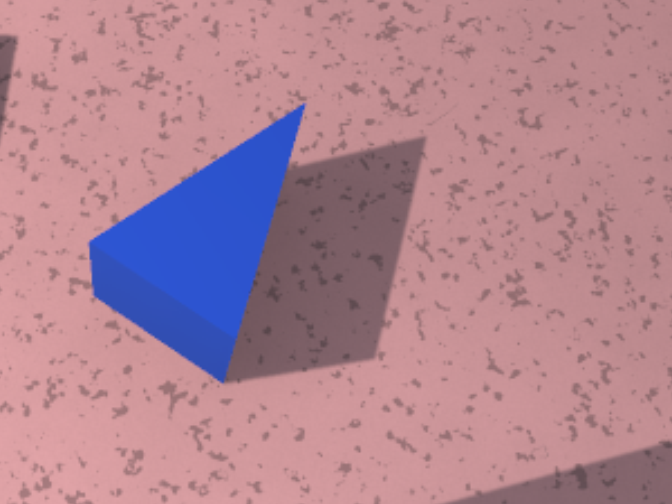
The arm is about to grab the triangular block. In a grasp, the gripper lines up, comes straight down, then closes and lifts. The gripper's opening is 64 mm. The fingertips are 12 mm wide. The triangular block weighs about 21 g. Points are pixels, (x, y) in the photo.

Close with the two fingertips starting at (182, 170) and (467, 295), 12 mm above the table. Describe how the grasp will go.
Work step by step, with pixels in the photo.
Way in: clear.
The fingers overlap it by 15 mm from their tips.
Width at the pads: 15 mm
Once gripped, the pads press on it about 20° from head-on.
Weight: about 21 g
Center of mass: (207, 252), 16 mm horizontally from the middle of where it's gripped
The pads can hold that.
Answer: It's held firmly, and lifts cleanly.
